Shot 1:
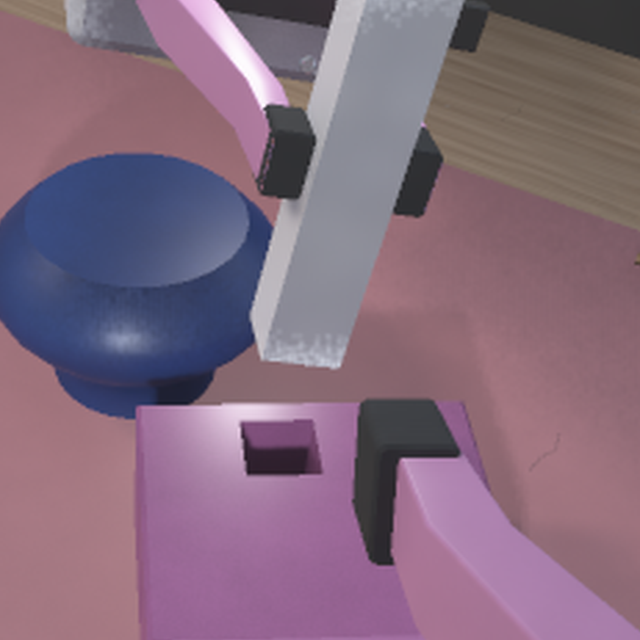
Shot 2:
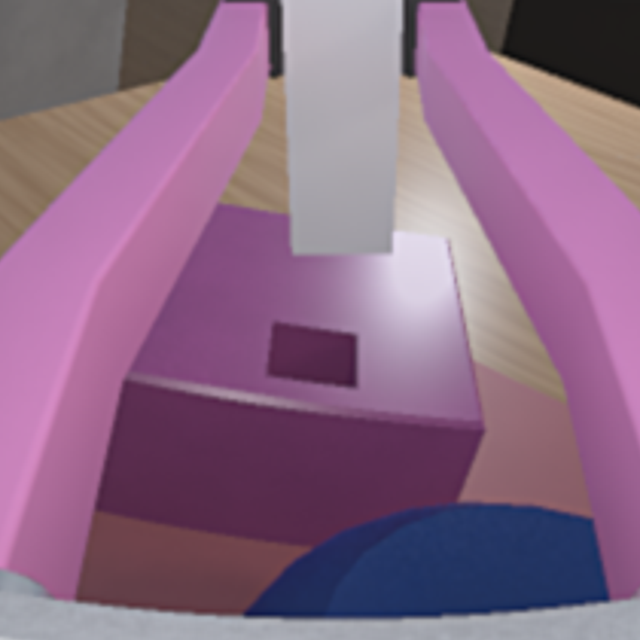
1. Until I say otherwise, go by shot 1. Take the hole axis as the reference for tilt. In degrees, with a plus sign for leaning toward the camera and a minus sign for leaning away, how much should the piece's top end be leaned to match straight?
+10.5°
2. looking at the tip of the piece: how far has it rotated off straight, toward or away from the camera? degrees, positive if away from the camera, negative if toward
-10.5°
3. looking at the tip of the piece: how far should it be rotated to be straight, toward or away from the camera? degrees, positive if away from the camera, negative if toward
+10.5°
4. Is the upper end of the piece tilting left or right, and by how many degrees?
Right, 8.0 degrees
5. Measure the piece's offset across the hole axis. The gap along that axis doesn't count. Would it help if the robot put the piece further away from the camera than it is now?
No
